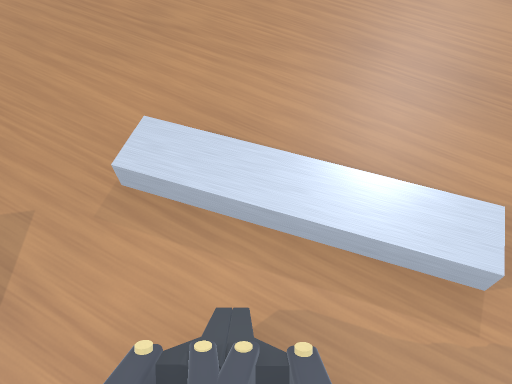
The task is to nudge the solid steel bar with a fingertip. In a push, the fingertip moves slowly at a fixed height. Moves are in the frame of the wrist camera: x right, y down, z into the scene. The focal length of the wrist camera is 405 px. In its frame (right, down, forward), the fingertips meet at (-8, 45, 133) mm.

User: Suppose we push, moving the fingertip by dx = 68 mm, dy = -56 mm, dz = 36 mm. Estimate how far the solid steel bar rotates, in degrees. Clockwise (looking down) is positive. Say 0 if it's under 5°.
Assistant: -32

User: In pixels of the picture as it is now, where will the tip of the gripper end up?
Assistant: (400, 165)

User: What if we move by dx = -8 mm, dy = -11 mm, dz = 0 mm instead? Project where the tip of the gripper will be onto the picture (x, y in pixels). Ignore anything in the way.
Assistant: (208, 295)

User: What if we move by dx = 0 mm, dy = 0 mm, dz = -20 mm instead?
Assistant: (228, 352)

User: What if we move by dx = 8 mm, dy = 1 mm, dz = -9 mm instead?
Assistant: (257, 343)
